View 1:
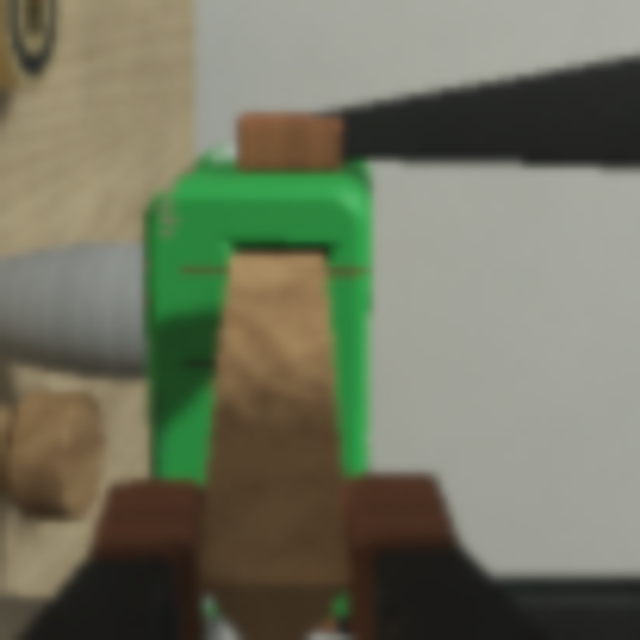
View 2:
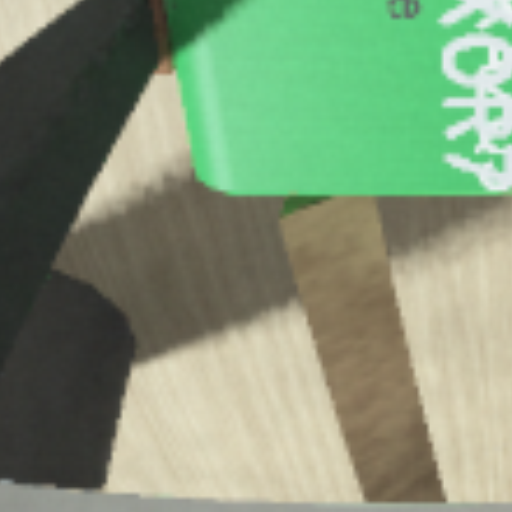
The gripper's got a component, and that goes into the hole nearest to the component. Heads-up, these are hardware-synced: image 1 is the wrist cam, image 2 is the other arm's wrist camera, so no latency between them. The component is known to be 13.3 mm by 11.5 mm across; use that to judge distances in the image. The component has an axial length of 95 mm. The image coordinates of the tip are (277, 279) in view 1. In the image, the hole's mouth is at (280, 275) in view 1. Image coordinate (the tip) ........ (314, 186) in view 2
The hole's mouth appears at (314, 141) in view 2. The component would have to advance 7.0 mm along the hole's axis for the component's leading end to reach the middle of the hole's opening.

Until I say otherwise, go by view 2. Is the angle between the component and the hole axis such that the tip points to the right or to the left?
left
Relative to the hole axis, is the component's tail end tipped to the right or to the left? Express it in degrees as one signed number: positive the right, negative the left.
5.1
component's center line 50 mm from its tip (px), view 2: (385, 452)
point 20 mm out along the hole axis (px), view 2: (330, 263)
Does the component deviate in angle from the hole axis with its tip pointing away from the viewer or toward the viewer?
away
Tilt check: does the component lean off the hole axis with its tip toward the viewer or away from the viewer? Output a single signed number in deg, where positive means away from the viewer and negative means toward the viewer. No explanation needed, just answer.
4.9
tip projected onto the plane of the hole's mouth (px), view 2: (308, 141)
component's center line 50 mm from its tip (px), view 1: (275, 409)
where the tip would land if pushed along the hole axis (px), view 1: (280, 270)
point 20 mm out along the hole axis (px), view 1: (270, 302)
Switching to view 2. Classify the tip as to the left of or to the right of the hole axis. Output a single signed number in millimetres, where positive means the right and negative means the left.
-0.8
